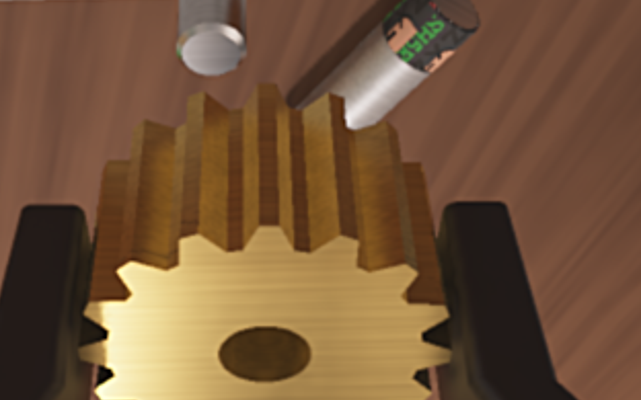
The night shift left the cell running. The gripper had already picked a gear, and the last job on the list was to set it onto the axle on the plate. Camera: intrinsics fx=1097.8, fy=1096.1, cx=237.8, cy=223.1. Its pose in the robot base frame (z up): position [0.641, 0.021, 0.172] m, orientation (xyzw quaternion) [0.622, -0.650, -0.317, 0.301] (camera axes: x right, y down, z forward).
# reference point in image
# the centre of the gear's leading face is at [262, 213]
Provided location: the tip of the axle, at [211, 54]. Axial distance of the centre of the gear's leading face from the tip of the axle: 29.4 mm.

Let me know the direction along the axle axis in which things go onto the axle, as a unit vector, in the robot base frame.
[0.00, 0.00, -1.00]
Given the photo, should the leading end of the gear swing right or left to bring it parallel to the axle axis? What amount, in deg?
0 deg
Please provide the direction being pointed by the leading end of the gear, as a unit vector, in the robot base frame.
[-0.10, 0.00, -1.00]
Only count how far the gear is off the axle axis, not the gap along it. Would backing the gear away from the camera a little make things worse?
Yes
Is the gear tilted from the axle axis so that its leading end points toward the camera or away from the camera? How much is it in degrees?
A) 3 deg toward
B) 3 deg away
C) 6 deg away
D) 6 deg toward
C
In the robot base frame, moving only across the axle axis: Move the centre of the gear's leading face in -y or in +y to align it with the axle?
+y
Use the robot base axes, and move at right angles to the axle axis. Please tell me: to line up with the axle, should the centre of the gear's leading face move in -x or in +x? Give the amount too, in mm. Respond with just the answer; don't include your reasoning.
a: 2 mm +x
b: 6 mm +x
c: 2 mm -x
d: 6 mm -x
a
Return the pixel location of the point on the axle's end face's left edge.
[182, 53]
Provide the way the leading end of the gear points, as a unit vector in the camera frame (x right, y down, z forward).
[0.01, -0.72, 0.69]
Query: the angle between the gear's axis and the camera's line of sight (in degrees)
46 deg
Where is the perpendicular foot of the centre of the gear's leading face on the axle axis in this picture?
[207, 205]
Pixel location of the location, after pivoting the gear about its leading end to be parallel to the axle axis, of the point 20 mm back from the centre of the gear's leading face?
[264, 338]
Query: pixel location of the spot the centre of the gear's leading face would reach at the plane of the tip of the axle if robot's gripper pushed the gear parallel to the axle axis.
[260, 62]
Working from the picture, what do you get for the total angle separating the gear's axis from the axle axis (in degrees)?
6 deg
